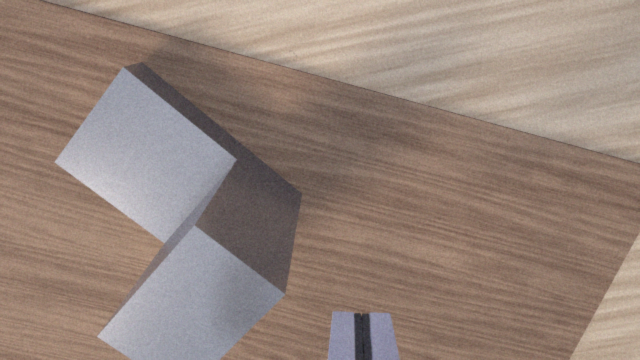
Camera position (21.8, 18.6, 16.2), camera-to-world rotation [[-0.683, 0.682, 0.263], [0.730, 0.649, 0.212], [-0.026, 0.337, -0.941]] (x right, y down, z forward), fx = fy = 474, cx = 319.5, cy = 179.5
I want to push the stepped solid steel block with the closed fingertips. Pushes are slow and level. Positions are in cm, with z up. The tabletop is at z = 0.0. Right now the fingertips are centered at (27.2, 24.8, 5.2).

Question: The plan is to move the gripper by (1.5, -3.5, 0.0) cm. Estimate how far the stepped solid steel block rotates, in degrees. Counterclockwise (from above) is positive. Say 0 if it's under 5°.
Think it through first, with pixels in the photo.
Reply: The push goes from (360, 324) to (229, 281).
In the photo, it goes mostly left.
The center of mass is at (199, 222). Projected to the push's height, it's at (173, 262).
The push's line passes through the center of mass.
Pushing left, through the center of mass, slides it with almost no turn.
Answer: 0

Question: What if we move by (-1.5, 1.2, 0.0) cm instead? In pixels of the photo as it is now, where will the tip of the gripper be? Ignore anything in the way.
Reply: (429, 316)

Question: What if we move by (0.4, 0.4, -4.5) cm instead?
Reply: (352, 260)

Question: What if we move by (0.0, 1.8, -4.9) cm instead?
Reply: (386, 272)
